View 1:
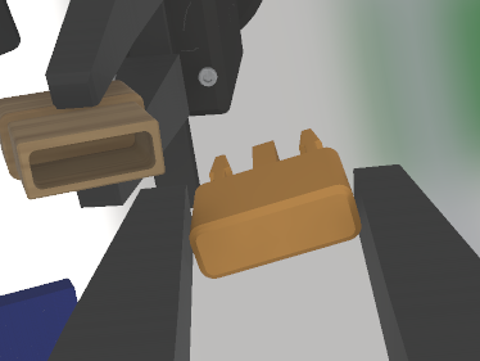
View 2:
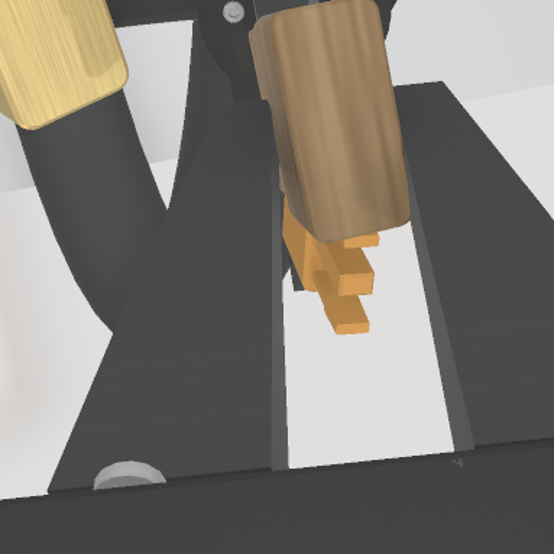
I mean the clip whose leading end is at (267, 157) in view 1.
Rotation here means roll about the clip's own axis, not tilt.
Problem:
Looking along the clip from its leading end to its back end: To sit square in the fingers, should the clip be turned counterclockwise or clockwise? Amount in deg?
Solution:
counterclockwise, 12 degrees
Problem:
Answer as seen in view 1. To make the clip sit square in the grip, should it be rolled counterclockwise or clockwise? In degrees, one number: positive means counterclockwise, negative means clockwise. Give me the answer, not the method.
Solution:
-12
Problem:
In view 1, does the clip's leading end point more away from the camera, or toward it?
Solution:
away
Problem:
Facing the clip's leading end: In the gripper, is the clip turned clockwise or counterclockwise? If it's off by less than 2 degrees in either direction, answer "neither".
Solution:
clockwise
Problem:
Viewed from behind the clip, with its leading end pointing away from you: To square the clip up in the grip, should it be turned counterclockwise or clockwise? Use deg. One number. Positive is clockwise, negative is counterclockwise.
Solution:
12
